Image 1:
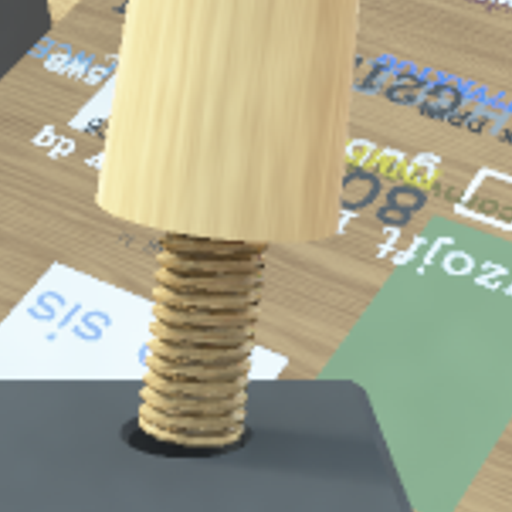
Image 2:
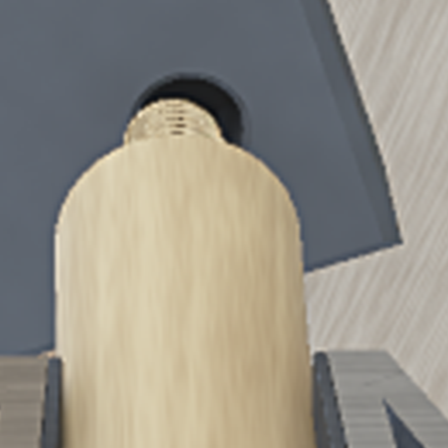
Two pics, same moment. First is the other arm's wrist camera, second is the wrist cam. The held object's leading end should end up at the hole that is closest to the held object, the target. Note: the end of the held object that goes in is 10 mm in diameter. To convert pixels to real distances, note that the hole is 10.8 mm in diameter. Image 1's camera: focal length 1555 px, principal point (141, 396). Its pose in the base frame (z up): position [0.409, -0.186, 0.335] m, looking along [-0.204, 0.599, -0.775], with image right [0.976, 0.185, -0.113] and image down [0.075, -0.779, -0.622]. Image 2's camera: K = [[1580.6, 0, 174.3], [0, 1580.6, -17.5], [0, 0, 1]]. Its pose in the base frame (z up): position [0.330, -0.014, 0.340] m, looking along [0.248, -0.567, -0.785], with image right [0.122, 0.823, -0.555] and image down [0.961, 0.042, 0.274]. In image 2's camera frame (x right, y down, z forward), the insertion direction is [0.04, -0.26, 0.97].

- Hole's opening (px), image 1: (186, 432)
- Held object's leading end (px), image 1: (189, 428)
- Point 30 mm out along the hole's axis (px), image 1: (189, 111)
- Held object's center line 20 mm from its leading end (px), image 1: (216, 215)
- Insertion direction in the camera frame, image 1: [0.00, 0.94, 0.35]
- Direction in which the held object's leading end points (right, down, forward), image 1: [-0.11, 0.94, 0.31]
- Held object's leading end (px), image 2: (172, 143)
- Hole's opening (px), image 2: (189, 131)
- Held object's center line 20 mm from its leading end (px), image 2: (177, 244)
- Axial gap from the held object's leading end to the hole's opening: 1.1 mm
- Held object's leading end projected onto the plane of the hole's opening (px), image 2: (173, 139)
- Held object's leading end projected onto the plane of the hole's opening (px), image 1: (189, 440)

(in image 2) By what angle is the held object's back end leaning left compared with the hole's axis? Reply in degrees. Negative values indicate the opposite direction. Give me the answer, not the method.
-4

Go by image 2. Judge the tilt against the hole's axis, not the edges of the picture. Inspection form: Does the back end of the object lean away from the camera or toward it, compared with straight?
The back end leans 5° away from the camera.

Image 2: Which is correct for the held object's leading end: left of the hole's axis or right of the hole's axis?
Left

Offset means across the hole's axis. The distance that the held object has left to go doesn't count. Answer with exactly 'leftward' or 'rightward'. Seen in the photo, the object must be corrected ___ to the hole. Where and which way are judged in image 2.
rightward

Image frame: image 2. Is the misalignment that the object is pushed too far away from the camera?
Yes

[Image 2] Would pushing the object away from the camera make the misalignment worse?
Yes

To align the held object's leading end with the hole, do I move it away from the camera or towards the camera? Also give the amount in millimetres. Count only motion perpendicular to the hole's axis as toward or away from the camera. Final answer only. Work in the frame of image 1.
1.8 mm away

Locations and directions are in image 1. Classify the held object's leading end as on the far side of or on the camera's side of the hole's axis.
Camera's side
